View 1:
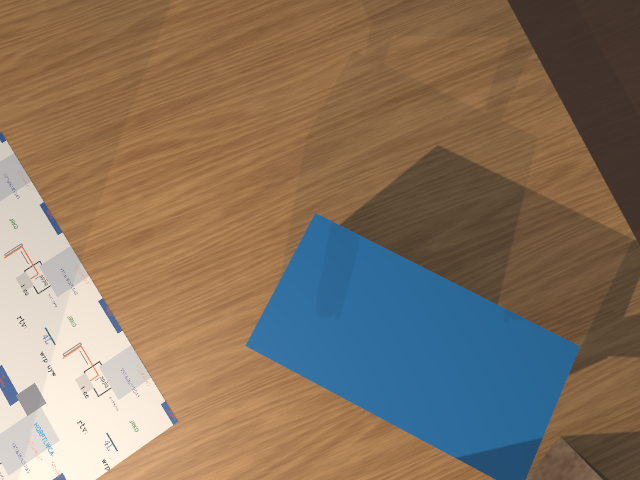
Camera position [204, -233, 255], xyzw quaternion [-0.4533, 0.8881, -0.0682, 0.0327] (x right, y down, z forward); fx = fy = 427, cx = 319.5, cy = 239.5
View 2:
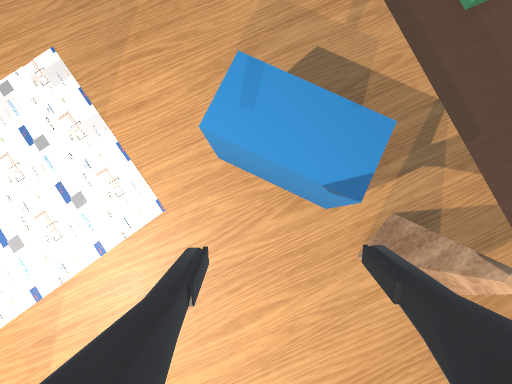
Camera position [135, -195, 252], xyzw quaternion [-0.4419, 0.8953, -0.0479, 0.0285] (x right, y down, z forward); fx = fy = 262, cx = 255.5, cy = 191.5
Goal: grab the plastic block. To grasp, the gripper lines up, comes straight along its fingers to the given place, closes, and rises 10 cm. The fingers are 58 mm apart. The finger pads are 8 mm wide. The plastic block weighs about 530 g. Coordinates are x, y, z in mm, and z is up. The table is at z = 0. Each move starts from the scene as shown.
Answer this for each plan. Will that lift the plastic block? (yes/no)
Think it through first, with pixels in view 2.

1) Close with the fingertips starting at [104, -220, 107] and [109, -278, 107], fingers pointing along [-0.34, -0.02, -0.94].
Open fingertips: [329, 238] and [404, 168]
Their height above the table: 107 mm
Way in: clear.
Between the pads: nothing. They close 56 mm to the side of it.
Answer: no

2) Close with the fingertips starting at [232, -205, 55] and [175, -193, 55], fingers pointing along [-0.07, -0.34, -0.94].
Open fingertips: [192, 114] and [224, 180]
Their height above the table: 55 mm
Way in: clear.
The fingers overlap it by 4 mm from their tips.
They meet a corner or a slope.
That's too steep for friction to hold.
Answer: no
